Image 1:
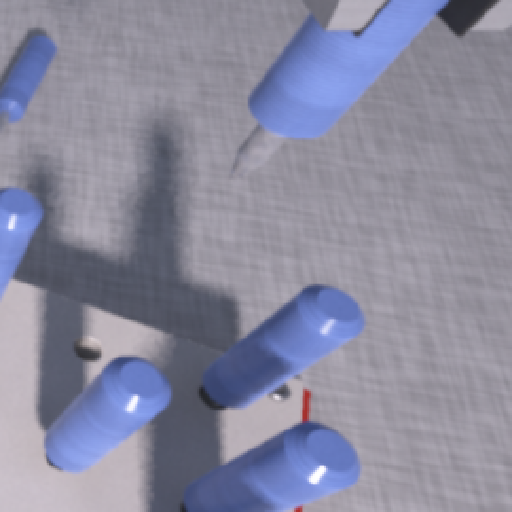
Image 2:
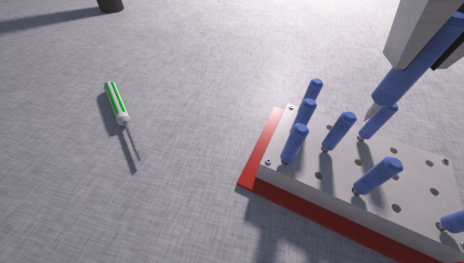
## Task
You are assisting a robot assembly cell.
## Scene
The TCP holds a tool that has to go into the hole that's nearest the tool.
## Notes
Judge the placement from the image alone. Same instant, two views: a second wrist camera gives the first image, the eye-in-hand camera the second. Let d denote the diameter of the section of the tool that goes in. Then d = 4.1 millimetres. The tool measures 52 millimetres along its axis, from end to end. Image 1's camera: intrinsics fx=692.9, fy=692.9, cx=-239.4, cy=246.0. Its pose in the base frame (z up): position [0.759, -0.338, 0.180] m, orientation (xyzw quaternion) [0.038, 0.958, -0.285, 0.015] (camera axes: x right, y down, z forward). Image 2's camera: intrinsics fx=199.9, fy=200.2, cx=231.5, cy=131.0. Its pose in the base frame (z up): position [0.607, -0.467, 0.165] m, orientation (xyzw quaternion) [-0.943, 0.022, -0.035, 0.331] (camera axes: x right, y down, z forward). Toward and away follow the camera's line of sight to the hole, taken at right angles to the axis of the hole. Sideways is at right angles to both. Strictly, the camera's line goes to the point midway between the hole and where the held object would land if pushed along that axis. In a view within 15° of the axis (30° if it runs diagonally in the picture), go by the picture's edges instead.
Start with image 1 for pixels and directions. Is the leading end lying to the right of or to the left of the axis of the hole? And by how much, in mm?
right, 1 mm
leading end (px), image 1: x=231, y=180
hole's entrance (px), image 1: x=87, y=348
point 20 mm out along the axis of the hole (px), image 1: x=120, y=308
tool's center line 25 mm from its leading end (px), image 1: x=332, y=57
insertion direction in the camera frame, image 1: [0.05, 0.54, 0.84]
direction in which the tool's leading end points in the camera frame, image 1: [0.05, 0.54, 0.84]
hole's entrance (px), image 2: x=319, y=175
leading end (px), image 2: x=364, y=121
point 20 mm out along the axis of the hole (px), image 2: x=330, y=162
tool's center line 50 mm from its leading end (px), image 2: x=449, y=21
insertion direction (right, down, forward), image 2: [-0.05, 0.63, 0.78]
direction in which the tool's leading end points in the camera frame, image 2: [-0.05, 0.63, 0.78]
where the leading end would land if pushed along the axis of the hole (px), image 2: x=317, y=175
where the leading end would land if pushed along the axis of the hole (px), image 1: x=91, y=349

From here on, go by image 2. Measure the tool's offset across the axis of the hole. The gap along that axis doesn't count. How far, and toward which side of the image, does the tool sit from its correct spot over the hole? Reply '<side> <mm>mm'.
left 1mm
